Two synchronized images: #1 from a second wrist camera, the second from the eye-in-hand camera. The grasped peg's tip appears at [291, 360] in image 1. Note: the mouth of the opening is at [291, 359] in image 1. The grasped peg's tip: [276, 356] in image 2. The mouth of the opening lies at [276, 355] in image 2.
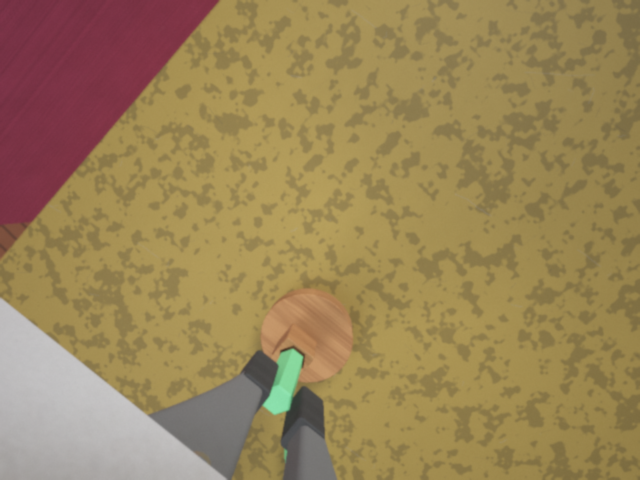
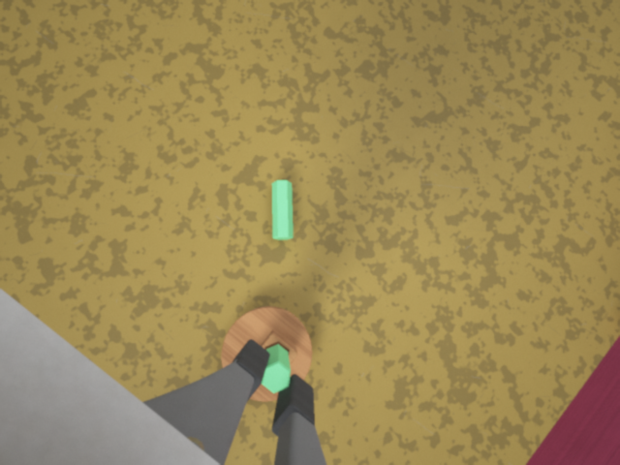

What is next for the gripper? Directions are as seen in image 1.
It's lined up and straight, so guide it straight in.
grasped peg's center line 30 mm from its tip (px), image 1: [278, 394]
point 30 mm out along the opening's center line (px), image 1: [280, 395]
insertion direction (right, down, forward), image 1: [0.07, -0.13, 0.99]
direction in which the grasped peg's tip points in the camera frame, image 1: [0.08, -0.09, 0.99]
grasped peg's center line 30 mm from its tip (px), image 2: [276, 374]
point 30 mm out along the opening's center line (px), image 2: [275, 370]
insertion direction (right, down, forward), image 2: [-0.09, 0.17, 0.98]
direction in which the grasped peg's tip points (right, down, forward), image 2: [-0.10, 0.13, 0.99]
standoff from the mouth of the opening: 2 mm
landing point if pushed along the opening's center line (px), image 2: [276, 356]
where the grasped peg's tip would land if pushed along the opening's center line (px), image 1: [291, 358]

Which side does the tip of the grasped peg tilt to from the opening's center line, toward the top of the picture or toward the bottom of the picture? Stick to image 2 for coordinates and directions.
up
